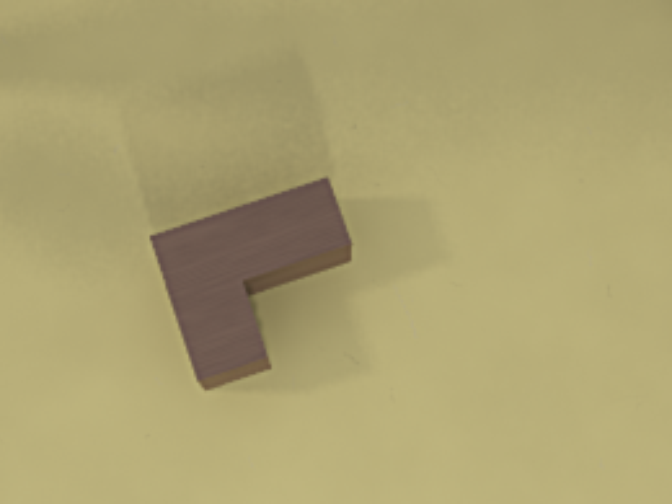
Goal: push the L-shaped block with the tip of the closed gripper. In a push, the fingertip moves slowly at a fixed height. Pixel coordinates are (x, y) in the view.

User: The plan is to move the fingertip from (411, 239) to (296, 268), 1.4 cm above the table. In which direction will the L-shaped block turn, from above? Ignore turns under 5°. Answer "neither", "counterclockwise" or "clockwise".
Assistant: neither
